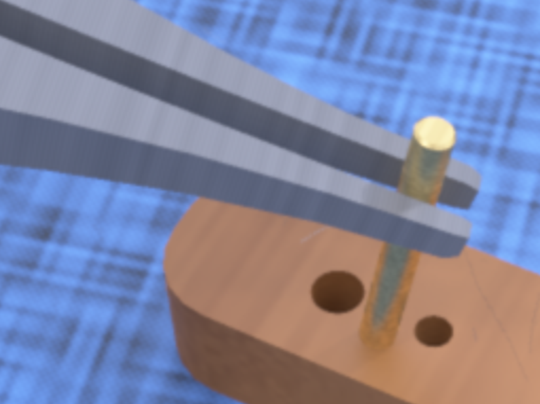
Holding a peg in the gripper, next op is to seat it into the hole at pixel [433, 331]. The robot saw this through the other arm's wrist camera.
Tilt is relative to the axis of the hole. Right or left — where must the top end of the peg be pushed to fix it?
It must be pushed to the left.

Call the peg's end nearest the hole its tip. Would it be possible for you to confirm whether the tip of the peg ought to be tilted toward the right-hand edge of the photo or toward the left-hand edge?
It ought to be tilted toward the right-hand edge.

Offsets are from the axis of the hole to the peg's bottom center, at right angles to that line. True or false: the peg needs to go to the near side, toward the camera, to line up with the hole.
False

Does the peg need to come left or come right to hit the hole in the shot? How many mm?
Right, 7.1 mm
